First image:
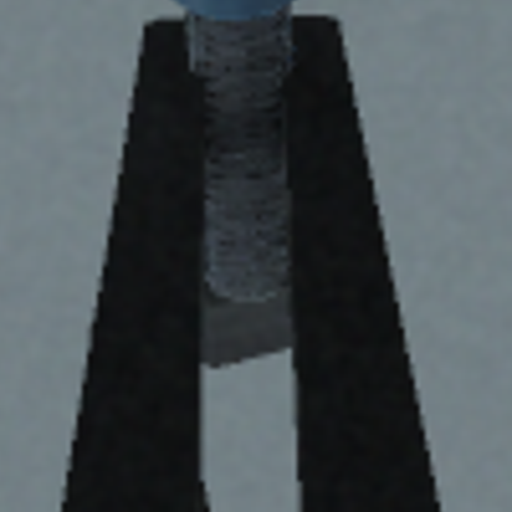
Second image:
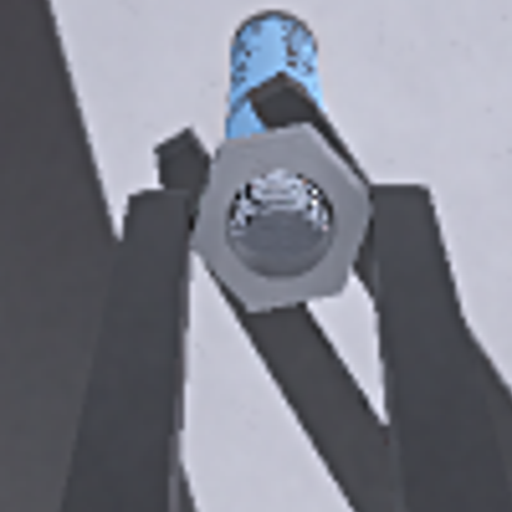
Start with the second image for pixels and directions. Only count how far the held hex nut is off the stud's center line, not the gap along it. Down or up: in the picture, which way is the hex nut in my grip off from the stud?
up
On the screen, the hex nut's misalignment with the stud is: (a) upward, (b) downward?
(a) upward
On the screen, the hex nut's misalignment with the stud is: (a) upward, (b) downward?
(a) upward
